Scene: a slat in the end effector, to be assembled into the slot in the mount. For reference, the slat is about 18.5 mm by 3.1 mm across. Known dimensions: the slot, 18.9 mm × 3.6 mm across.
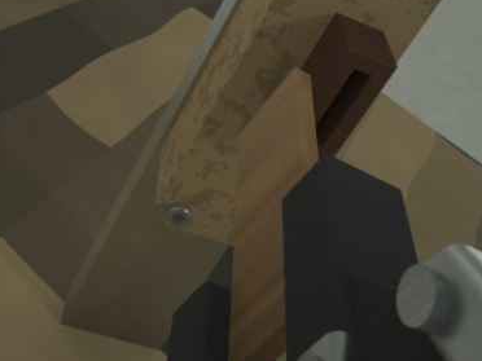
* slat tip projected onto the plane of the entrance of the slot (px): (272, 89)
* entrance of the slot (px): (337, 110)

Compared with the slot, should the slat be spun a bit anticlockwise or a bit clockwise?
anticlockwise
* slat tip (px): (273, 104)

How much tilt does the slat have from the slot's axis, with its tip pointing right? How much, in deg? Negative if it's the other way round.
4

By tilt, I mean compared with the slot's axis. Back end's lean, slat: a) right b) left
b

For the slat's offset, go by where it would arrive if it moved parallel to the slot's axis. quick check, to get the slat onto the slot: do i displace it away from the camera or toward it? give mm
away from the camera, 7.3 mm

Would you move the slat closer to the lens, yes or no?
No
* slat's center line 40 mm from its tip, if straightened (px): (296, 323)
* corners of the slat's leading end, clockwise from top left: (295, 66), (310, 73), (253, 139), (239, 132)
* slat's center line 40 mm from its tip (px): (277, 332)

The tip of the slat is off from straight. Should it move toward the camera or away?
away

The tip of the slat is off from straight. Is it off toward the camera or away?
toward
